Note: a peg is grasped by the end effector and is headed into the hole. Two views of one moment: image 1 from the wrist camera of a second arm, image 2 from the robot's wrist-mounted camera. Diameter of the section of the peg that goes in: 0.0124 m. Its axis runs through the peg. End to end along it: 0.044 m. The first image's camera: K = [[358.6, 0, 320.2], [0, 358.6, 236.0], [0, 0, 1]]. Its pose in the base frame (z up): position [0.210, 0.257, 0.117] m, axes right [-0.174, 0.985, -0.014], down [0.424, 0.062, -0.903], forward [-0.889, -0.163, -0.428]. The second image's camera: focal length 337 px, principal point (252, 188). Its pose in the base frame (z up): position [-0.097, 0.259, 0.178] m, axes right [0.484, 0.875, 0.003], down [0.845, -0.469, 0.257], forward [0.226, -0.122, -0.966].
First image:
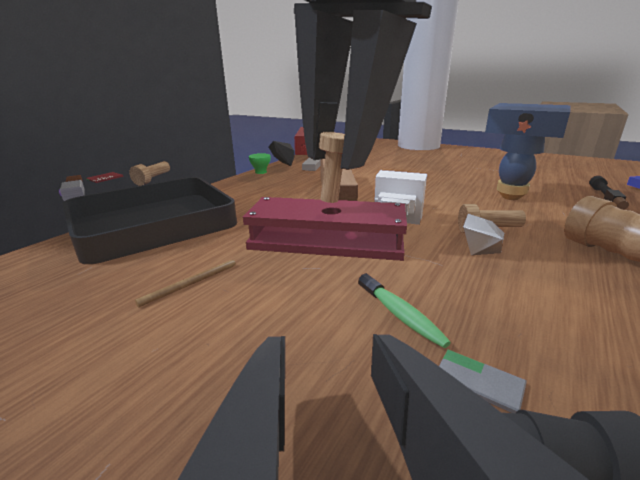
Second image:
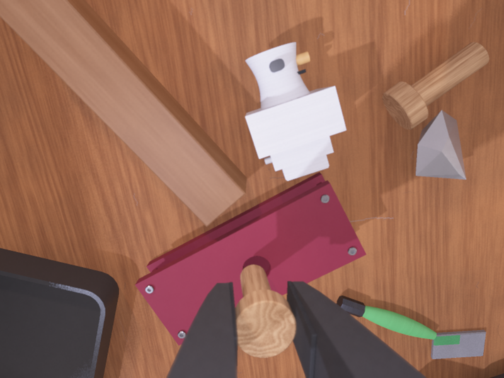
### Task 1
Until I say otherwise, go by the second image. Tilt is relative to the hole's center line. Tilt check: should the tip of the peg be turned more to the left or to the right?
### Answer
right
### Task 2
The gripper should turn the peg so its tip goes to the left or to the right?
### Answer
So the tip goes to the right.
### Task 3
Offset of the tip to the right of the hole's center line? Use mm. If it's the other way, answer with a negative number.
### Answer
-2
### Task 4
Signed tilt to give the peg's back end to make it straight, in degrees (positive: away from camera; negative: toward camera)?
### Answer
+5°
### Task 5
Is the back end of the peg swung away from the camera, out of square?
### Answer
No
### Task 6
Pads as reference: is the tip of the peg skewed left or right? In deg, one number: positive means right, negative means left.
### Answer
0
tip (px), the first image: (329, 199)
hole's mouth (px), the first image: (331, 210)
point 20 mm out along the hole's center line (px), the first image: (331, 183)
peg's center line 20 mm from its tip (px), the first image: (332, 171)
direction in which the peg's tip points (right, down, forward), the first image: [-0.11, 0.90, 0.42]
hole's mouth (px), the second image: (256, 269)
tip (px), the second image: (253, 276)
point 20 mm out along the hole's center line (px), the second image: (257, 291)
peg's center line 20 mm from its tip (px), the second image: (257, 297)
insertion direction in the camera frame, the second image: [0.00, -0.26, 0.97]
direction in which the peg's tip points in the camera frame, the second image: [-0.10, -0.17, 0.98]
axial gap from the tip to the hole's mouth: 8 mm
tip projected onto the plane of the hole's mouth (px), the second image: (253, 269)
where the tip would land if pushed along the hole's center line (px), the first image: (329, 210)
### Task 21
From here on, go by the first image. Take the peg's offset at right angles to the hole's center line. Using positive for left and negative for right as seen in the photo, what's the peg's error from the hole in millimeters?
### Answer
+1 mm
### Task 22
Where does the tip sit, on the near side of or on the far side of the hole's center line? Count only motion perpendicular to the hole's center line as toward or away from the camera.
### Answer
far side
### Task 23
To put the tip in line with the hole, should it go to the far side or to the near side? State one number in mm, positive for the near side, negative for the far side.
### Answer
1
